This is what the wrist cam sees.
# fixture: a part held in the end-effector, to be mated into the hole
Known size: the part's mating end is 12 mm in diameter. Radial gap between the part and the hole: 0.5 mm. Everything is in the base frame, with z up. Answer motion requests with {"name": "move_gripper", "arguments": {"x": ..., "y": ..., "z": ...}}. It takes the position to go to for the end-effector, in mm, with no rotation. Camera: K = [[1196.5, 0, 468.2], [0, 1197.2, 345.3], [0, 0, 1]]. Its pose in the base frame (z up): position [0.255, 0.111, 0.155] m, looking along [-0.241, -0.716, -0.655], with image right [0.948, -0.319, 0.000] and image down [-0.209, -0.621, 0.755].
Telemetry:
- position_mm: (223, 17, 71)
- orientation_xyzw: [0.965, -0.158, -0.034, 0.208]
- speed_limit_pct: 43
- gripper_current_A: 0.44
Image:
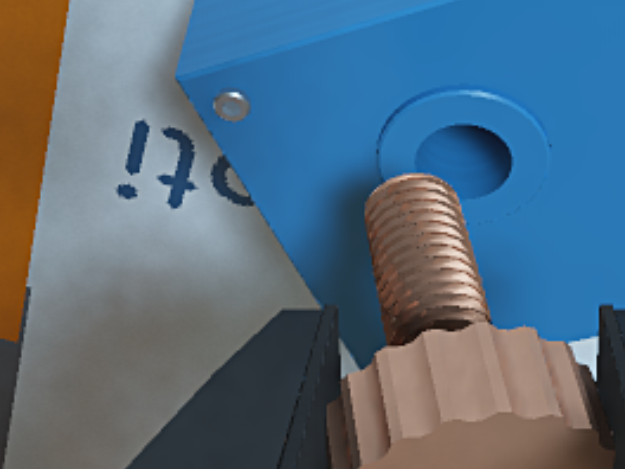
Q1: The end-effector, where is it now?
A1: (223, 17, 71)
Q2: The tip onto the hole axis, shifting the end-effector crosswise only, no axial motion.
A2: {"name": "move_gripper", "arguments": {"x": 227, "y": 9, "z": 71}}
